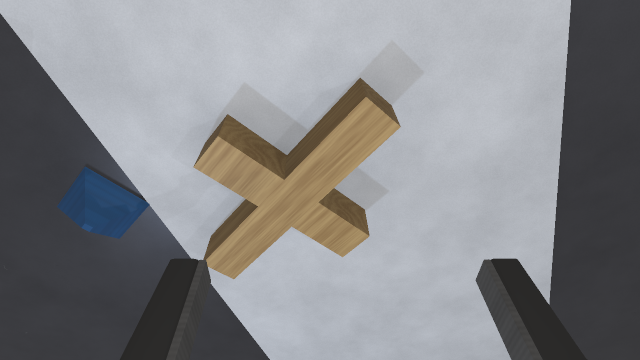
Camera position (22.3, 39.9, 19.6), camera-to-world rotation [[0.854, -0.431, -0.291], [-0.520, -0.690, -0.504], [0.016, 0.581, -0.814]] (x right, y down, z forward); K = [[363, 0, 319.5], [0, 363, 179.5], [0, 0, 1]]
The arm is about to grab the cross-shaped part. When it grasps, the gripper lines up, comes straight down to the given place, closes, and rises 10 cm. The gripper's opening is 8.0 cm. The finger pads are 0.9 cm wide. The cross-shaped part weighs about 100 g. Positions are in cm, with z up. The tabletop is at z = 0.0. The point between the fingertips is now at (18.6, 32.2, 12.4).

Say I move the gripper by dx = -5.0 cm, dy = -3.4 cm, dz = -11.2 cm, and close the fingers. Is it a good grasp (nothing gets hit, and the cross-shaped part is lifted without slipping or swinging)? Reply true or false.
true

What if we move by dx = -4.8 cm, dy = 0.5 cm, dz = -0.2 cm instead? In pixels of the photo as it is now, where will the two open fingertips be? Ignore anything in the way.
(88, 310) and (331, 309)

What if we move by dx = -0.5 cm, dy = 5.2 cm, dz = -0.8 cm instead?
(56, 129) and (383, 131)

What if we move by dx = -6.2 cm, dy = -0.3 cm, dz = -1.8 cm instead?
(103, 293) and (309, 293)

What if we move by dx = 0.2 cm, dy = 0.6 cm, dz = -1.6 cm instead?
(211, 216) and (459, 216)

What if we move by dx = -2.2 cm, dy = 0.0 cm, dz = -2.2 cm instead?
(178, 243) and (397, 243)

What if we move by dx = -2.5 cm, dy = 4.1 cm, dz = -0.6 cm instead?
(41, 197) and (337, 198)
